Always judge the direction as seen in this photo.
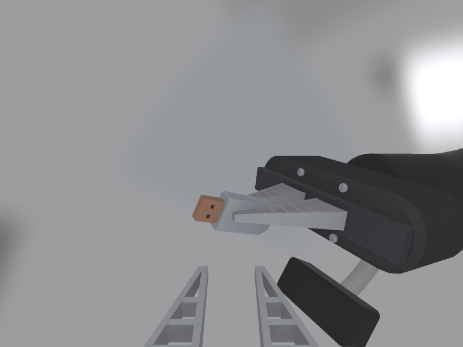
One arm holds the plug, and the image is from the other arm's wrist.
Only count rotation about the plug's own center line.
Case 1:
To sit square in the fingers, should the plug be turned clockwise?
no

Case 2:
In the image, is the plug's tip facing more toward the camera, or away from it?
toward
